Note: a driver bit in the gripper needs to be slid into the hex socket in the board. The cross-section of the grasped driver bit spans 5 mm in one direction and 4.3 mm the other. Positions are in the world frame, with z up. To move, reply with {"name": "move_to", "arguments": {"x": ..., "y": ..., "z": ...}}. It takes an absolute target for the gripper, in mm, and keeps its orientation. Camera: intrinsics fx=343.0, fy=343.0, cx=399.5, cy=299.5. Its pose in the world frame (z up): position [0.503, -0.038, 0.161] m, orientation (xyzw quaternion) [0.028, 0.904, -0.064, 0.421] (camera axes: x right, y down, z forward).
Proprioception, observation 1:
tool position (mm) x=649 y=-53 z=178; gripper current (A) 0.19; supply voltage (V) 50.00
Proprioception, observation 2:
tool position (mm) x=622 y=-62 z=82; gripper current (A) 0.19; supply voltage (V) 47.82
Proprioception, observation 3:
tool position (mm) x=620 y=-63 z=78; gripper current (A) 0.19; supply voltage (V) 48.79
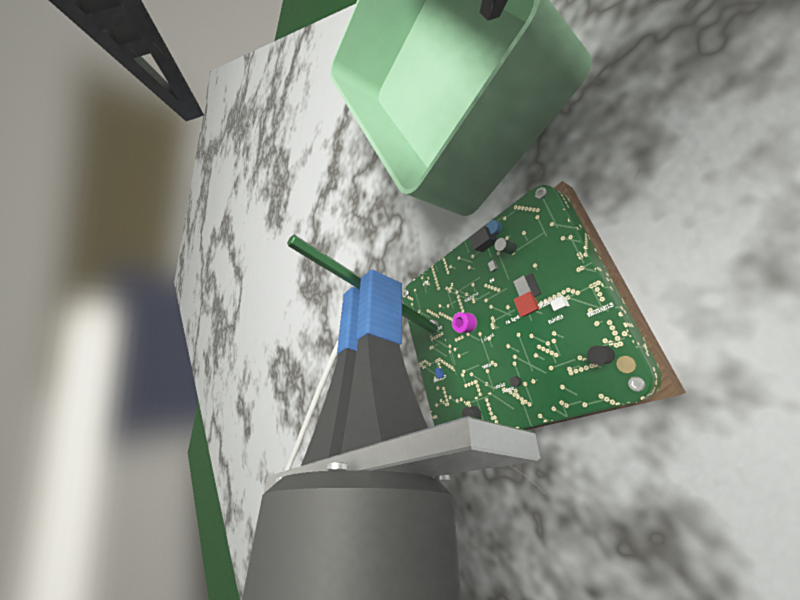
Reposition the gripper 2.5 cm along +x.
{"name": "move_to", "arguments": {"x": 645, "y": -63, "z": 78}}
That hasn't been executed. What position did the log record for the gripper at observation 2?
x=622 y=-62 z=82
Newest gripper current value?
0.19 A
